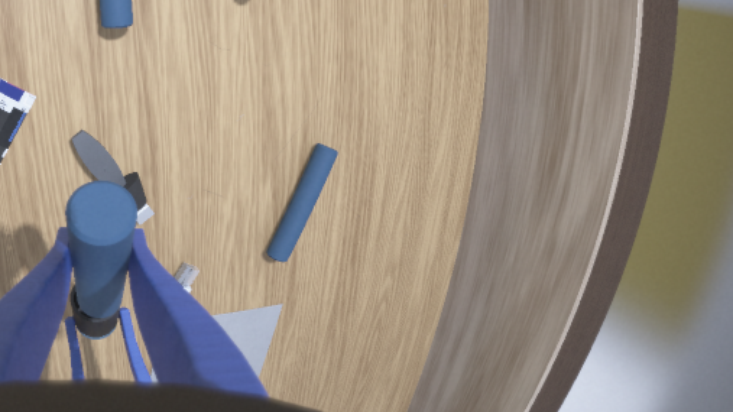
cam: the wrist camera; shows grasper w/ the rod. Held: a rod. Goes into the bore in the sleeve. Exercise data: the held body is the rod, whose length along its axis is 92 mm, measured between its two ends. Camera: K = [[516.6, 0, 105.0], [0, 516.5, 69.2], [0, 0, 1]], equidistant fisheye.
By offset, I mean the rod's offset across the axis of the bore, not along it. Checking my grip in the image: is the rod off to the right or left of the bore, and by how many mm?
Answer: Right, 1.7 mm
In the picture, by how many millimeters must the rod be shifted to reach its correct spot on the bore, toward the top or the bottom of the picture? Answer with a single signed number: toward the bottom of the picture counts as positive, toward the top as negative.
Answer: -2.8 mm
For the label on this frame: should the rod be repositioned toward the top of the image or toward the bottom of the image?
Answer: Top
